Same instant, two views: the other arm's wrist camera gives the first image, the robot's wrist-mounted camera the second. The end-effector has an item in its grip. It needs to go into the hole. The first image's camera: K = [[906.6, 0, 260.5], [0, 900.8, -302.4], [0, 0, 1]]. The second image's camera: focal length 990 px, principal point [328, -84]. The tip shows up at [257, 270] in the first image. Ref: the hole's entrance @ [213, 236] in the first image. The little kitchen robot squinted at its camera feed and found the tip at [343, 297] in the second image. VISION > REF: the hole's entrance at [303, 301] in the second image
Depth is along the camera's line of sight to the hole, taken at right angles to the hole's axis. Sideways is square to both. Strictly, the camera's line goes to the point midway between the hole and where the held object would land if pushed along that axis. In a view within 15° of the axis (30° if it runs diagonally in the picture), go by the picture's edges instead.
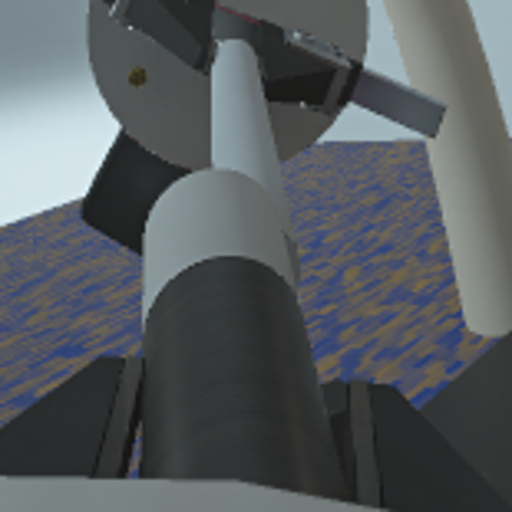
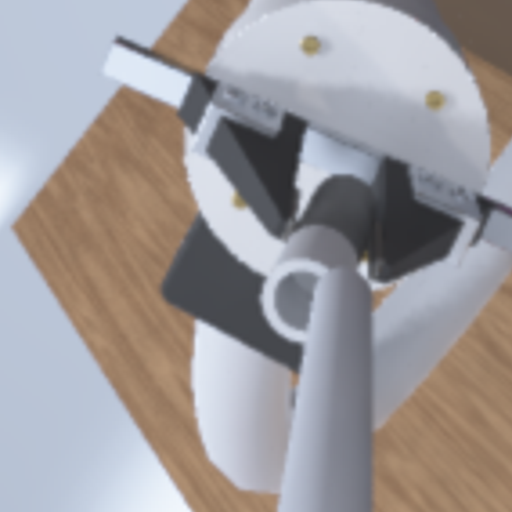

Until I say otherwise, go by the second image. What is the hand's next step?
Swing the item's back end 5° left and 8° away from the camera, pivoting on its tip. Move the item 6.1 mm left and 5.6 mm away from the camera. Then slide it straight in.
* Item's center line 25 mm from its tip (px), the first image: [248, 188]
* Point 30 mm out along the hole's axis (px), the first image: [199, 114]
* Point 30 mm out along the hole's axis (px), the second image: [263, 393]
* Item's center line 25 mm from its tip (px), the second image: [338, 357]
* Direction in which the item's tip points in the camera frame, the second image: [0.04, 0.04, 1.00]
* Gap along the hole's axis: 3.9 mm
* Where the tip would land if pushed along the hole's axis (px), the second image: [346, 287]
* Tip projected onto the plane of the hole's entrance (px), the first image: [261, 292]
